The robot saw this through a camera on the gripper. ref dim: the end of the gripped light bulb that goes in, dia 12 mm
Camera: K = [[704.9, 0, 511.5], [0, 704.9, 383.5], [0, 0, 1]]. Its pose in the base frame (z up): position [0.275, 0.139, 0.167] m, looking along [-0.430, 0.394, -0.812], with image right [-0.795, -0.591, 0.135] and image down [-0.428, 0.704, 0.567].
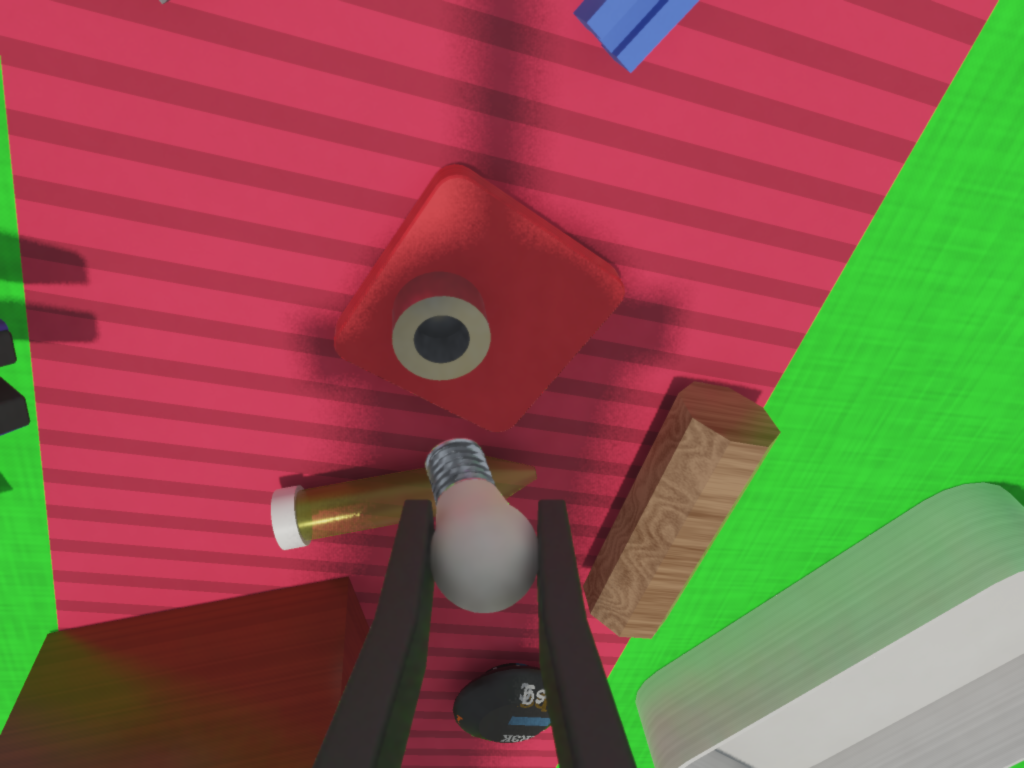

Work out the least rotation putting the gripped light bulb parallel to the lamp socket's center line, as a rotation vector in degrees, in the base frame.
[-2, 9, 0]

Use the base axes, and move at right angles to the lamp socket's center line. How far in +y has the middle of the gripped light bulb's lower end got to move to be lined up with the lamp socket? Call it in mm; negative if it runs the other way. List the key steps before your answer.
Move right ≈ 0.0 mm, along [-0.78, -0.62, 0.00]
Move away from the camera ≈ -4.8 mm, along [-0.62, 0.78, 0.00]
y: 0.0 × -0.62 + -4.8 × 0.78 = -3.7 mm
=> -3.7

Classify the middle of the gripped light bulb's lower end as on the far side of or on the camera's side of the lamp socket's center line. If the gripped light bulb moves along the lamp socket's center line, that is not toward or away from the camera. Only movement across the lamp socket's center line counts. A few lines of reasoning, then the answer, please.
Leading end at [454, 458], lamp socket at [441, 339]
Gap along the axis ≈ 37.9 mm
Pushed straight in, it lands at [443, 356]
Its miss has a component of 16.9 px away from the camera
Scale that way ≈ 3.52 px/mm
Offset = 16.9 / 3.52 = 4.8 mm
=> Far side

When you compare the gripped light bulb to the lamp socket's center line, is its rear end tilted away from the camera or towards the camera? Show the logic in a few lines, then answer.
If it were straight, the gripped light bulb would be seen about 41° from end-on
It's seen about 46° from end-on
Its rear end leans 46 - 41 = 5° away from the camera, so its leading end points towards the camera
=> Away

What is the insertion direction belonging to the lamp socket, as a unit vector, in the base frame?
[0.00, 0.00, -1.00]

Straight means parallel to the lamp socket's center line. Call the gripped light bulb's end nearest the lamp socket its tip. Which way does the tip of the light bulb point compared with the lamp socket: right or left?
Left

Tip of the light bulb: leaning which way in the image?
Left

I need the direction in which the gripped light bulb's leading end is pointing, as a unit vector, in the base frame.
[0.16, 0.03, -0.99]

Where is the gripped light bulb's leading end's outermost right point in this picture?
[481, 452]

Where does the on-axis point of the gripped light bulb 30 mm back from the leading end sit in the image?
[493, 580]

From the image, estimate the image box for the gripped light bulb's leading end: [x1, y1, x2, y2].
[425, 436, 481, 478]

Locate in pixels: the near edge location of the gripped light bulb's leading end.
[452, 437]

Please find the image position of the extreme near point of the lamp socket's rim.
[439, 315]

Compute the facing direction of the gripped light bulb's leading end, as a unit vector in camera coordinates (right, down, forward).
[-0.28, -0.61, 0.74]

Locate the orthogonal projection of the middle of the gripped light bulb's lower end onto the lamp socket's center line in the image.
[452, 439]
